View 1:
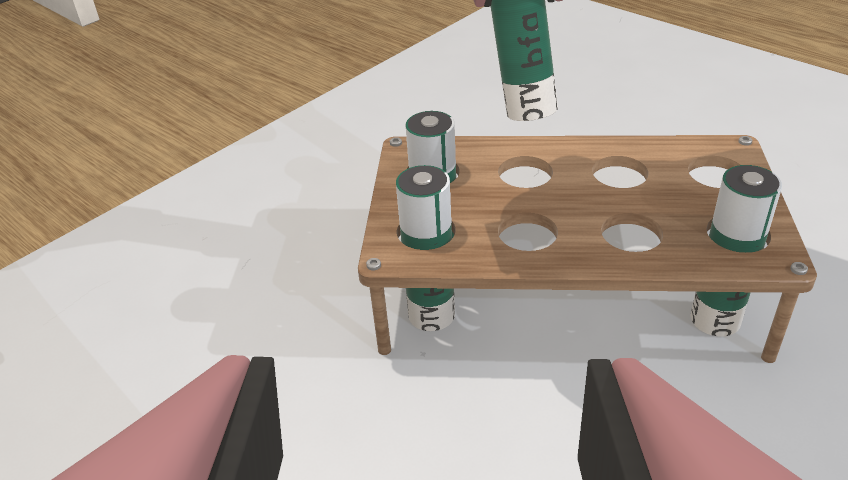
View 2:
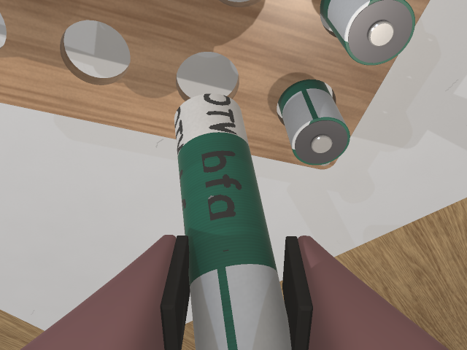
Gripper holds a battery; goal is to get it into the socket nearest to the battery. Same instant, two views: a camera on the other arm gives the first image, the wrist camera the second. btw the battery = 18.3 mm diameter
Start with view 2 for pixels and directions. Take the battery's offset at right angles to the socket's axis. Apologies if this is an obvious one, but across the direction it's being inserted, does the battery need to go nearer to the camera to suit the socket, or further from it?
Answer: further
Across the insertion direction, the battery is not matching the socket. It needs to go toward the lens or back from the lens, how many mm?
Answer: Back from the lens, 4.0 mm.
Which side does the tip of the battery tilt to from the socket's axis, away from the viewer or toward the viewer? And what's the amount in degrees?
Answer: 15° toward
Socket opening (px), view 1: (525, 171)
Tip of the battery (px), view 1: (532, 112)
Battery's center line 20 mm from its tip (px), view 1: (525, 57)
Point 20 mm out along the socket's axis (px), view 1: (527, 127)
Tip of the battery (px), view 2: (208, 117)
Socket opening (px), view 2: (207, 82)
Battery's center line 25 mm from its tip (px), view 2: (220, 194)
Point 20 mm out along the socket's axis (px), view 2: (209, 113)
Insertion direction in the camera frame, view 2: [-0.07, -0.64, 0.77]
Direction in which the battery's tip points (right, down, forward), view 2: [-0.15, -0.81, 0.57]
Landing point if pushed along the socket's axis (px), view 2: (206, 70)
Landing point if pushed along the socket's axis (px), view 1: (529, 177)
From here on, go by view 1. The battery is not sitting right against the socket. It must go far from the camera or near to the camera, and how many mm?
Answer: Far from the camera, by 3.7 mm.
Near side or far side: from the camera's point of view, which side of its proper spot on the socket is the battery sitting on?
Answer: Near side
